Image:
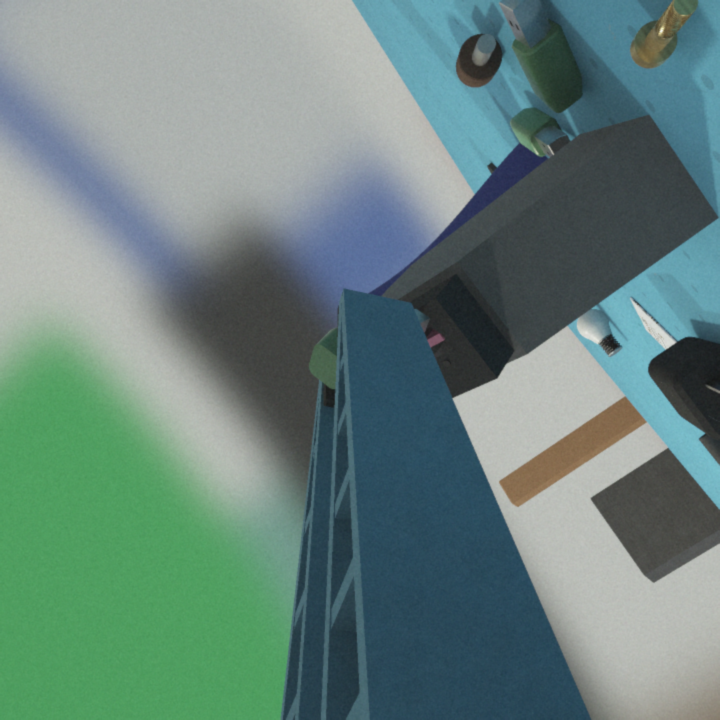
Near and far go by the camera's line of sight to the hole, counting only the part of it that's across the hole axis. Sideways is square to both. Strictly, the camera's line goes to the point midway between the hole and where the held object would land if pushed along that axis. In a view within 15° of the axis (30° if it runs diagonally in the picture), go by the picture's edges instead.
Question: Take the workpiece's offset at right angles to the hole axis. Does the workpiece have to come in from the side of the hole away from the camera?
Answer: No

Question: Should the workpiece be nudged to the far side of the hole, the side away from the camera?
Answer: Yes

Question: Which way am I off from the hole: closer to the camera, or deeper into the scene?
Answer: Closer to the camera.

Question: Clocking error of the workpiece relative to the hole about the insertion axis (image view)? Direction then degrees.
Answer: CCW 33 deg

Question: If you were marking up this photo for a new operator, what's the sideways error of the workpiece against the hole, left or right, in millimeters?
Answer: Left, 6.7 mm

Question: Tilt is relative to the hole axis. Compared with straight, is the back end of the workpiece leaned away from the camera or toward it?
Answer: Toward the camera

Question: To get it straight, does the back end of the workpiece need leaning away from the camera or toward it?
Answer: Away from the camera

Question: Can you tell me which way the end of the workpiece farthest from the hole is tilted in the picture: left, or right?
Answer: Left

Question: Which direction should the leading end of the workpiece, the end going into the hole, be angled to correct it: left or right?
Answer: left

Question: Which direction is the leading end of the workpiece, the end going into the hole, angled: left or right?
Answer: right
